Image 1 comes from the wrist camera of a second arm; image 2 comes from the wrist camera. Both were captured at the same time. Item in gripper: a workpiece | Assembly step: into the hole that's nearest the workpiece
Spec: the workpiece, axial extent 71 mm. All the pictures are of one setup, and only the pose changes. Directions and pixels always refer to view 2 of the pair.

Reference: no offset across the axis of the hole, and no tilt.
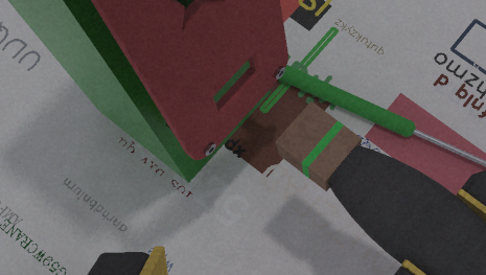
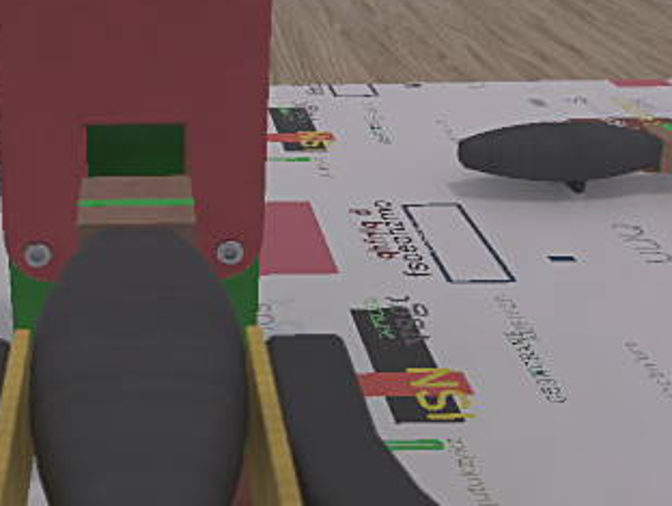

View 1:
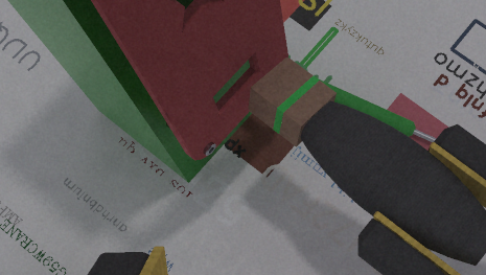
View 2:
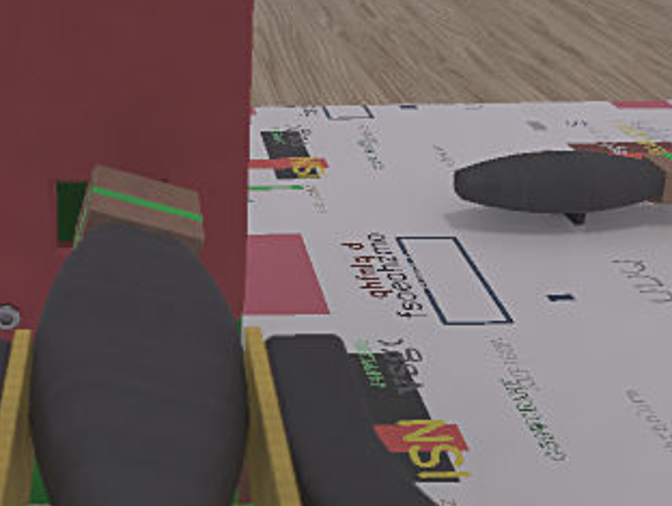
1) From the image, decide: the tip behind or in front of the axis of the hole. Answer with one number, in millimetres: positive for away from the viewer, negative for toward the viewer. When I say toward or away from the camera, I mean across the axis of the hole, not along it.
-4.8
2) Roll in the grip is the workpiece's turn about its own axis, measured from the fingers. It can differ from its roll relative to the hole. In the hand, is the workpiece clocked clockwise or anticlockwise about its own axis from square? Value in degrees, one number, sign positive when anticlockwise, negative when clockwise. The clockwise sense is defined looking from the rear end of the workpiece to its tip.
-17
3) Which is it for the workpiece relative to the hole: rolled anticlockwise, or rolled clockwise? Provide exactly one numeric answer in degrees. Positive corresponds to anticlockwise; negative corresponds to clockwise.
-17
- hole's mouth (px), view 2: (108, 216)
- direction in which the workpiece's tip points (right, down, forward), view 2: [0.00, -0.39, 0.92]
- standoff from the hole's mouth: 7.7 mm

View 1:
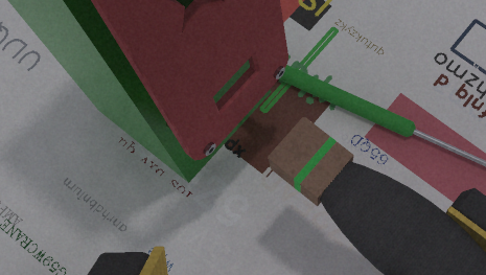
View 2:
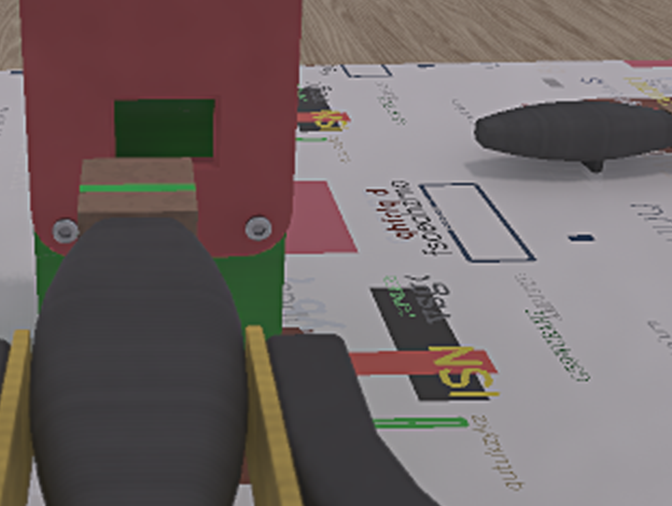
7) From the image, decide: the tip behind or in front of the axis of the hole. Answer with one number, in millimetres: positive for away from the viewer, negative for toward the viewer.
+0.5
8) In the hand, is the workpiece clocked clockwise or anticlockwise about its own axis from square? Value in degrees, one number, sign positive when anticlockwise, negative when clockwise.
0
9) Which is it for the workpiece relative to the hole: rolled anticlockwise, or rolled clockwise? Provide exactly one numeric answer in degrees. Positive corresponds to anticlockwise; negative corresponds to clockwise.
0
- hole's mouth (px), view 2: (164, 133)
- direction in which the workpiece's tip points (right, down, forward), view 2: [0.00, -0.45, 0.90]
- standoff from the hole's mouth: 20.7 mm
